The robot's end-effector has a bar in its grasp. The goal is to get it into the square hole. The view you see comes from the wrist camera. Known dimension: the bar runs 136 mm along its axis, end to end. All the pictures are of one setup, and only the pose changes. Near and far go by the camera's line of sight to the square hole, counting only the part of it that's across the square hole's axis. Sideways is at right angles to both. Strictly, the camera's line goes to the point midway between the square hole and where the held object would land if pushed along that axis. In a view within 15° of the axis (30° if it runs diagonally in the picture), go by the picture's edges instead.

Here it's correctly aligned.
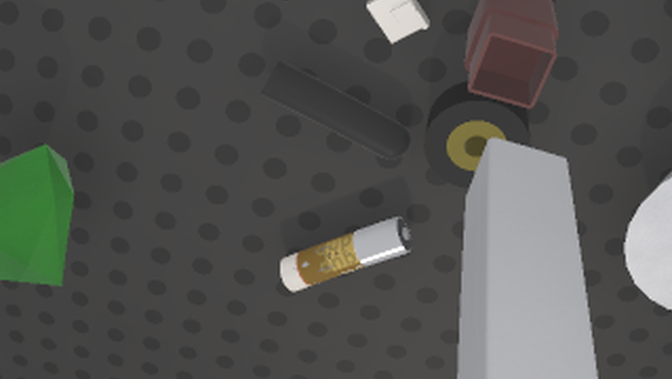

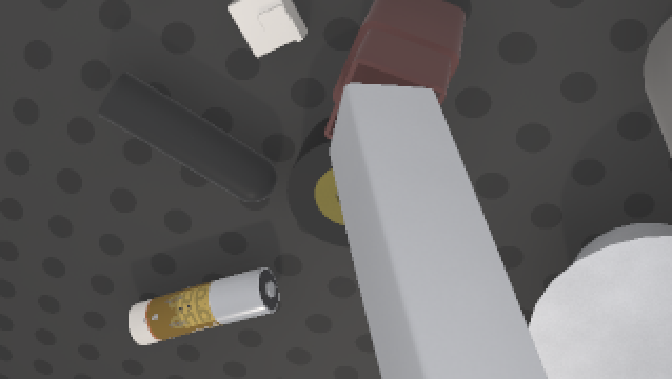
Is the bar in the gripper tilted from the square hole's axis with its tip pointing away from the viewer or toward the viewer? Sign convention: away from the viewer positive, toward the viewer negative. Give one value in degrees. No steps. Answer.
-5
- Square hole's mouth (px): [383, 113]
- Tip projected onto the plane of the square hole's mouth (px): [386, 101]
